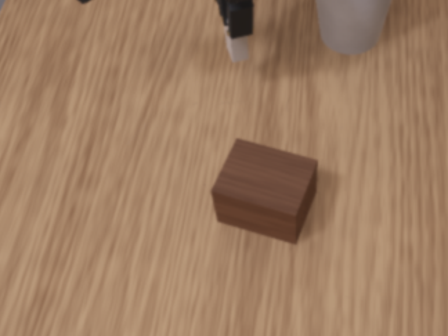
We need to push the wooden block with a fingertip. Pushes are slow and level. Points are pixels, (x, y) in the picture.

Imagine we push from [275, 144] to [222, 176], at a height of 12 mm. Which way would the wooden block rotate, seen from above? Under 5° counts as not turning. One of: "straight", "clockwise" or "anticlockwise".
anticlockwise
